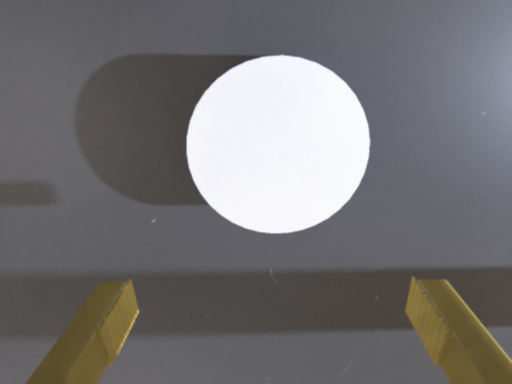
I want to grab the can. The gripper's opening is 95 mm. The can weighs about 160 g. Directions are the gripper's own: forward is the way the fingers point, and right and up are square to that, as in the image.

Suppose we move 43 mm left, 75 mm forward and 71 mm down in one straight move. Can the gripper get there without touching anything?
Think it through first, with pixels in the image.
Path of the gripper's tip: (269, 294) to (205, 300)
Height above the table: 91 mm to 16 mm
Nothing is in the way.
Answer: Yes

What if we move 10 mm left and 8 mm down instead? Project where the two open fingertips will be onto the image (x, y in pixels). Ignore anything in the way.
(112, 312) and (376, 311)

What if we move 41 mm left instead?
(23, 295) and (289, 294)

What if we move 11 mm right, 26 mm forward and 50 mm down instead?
(196, 338) and (392, 338)

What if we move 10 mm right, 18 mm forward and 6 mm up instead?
(174, 250) and (417, 247)

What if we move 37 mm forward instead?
(165, 239) and (374, 237)

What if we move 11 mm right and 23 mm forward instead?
(183, 257) and (413, 255)

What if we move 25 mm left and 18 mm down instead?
(80, 332) and (332, 332)
